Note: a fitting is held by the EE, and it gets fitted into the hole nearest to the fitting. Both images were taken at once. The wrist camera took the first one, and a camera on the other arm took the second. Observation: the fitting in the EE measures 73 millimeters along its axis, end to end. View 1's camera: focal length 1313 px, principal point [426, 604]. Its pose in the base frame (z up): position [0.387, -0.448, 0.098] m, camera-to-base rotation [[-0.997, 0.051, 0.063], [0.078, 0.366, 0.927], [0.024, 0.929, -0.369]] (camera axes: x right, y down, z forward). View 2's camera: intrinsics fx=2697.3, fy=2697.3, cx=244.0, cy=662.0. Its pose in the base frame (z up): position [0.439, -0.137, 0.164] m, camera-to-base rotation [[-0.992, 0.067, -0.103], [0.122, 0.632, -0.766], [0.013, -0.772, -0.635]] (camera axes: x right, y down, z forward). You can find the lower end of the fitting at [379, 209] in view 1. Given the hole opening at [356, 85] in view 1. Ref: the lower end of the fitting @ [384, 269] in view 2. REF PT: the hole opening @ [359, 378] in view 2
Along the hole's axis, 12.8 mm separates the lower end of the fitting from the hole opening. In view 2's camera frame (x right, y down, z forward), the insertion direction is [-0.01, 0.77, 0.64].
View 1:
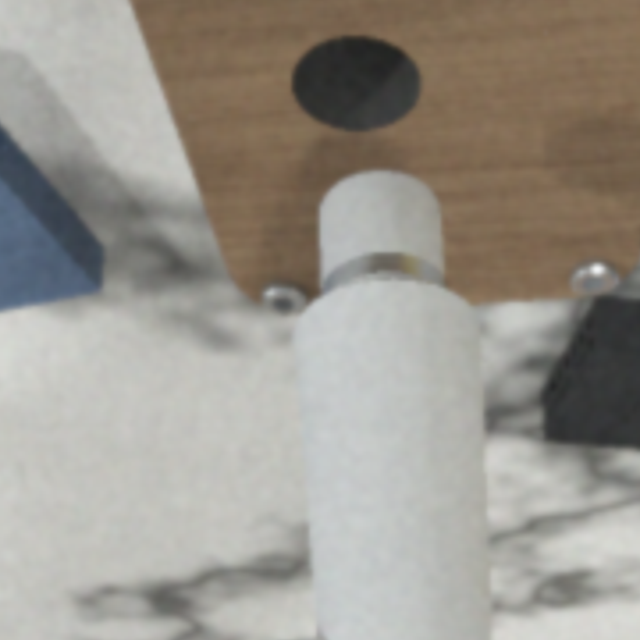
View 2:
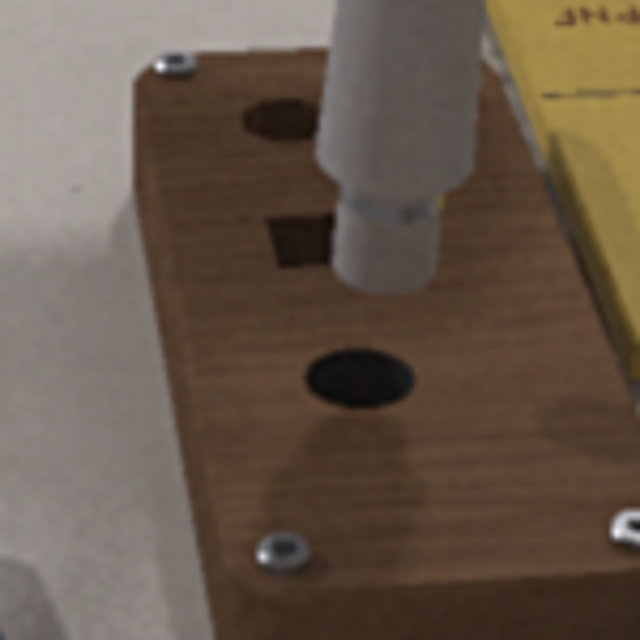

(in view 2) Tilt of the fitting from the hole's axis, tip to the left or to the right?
left

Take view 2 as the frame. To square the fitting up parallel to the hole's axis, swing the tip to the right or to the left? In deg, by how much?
right, 2.2°

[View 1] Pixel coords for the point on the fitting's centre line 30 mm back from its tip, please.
[399, 539]

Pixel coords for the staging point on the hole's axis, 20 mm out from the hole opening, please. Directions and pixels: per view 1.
[357, 280]

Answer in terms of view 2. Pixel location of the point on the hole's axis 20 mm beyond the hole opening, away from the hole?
[368, 202]

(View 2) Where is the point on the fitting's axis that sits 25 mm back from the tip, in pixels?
[407, 33]

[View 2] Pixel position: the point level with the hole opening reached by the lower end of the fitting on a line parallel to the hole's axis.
[378, 380]

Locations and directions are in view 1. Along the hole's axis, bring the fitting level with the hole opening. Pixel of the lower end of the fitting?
[377, 88]
